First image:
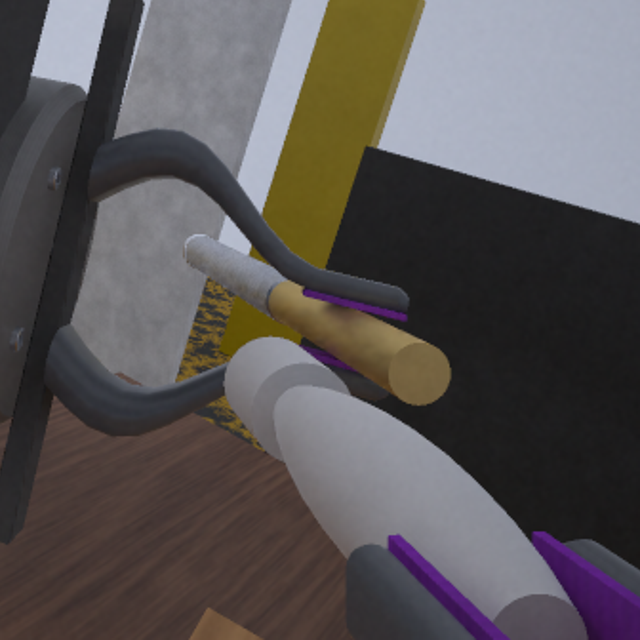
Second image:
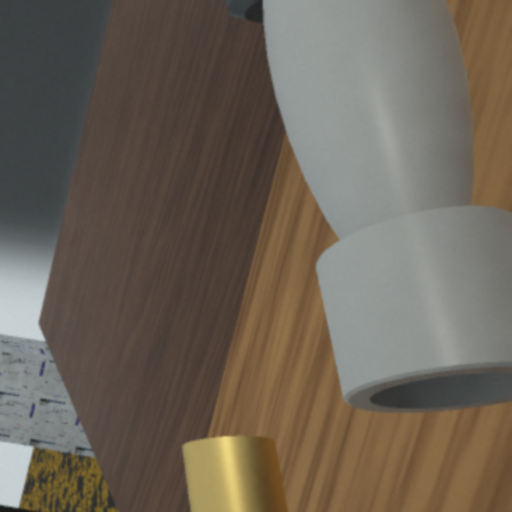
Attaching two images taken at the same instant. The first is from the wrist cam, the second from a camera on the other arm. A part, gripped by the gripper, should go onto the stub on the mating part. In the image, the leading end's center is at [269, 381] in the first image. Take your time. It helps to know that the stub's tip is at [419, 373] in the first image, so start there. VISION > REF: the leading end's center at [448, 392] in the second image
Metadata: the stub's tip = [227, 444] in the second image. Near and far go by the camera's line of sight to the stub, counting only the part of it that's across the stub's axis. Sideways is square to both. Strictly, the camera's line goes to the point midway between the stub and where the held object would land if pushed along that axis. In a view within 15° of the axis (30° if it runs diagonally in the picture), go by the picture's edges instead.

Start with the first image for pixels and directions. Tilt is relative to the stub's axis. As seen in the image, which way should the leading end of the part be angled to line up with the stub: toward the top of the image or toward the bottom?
bottom
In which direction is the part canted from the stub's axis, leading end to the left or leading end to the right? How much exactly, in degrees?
0 degrees
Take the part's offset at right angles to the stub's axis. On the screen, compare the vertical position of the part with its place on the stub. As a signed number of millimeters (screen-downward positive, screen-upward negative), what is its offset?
+1.0 mm
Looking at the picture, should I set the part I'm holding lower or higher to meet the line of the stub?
higher
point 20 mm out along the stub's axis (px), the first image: [490, 413]
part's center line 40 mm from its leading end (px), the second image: [356, 56]
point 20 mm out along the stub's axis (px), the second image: [204, 303]
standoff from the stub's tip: 0.4 mm
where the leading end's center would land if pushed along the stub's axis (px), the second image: [449, 396]
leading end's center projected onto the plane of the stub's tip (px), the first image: [268, 381]
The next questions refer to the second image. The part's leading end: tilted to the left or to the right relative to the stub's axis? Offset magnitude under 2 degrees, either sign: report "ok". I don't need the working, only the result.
ok
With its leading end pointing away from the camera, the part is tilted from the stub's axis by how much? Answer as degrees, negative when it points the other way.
-1
